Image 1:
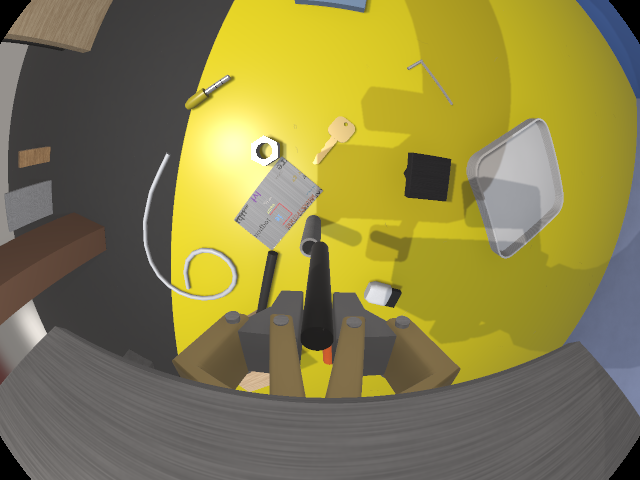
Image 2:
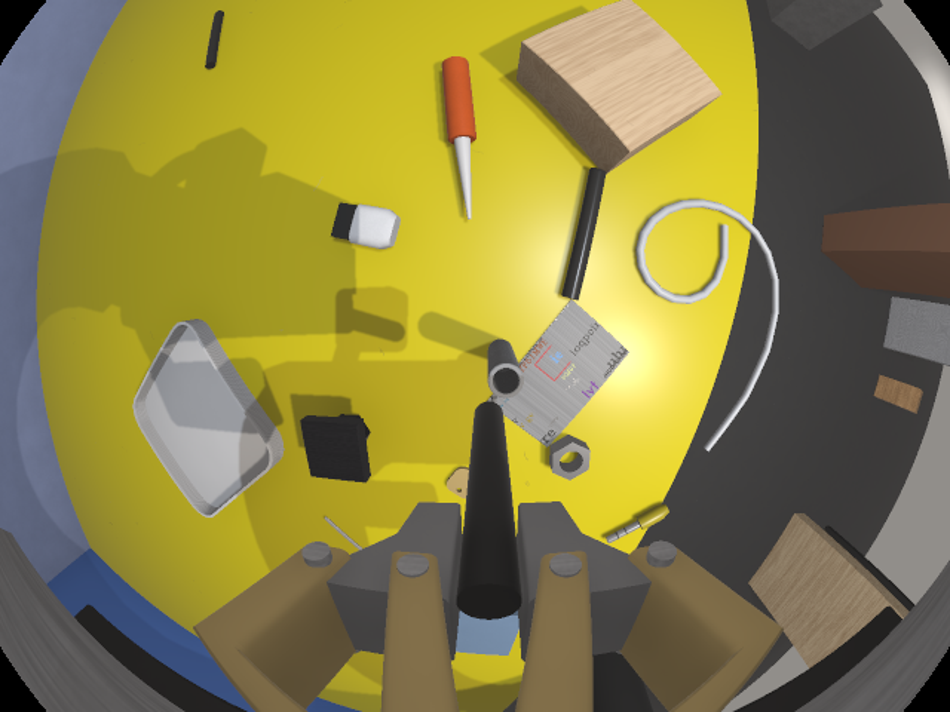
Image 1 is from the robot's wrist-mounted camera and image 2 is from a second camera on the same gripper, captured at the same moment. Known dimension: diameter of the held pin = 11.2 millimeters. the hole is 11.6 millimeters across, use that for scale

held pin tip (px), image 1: (320, 249)
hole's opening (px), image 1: (310, 248)
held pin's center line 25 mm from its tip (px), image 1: (319, 265)
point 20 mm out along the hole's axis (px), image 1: (308, 259)
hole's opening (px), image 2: (505, 381)
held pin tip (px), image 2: (488, 414)
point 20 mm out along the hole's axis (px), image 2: (508, 395)
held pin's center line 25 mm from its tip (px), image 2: (488, 445)
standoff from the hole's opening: 20.5 mm
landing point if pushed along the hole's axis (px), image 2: (488, 398)
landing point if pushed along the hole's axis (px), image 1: (320, 238)

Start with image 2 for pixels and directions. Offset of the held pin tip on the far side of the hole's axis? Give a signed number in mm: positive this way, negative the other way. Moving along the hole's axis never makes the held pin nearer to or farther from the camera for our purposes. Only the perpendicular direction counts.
7.1

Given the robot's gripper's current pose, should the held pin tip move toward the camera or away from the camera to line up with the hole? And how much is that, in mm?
toward, 7.1 mm

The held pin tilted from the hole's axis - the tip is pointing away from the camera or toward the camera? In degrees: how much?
toward, 2 degrees

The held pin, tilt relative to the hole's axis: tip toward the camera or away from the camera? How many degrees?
toward, 2 degrees
